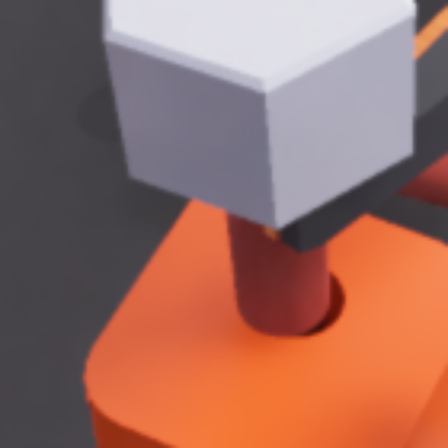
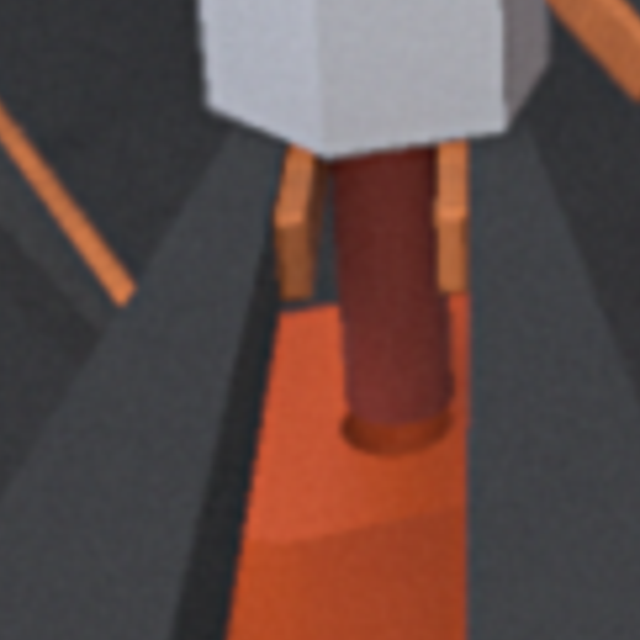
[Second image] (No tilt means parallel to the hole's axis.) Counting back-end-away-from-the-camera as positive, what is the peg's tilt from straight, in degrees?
2 degrees
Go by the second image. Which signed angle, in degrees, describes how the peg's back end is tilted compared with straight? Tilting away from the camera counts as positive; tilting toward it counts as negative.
+2°
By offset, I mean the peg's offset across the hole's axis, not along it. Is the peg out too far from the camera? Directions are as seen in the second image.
Yes
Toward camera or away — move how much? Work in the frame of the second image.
1.3 mm toward the camera.
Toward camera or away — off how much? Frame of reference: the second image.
1.3 mm away from the camera.
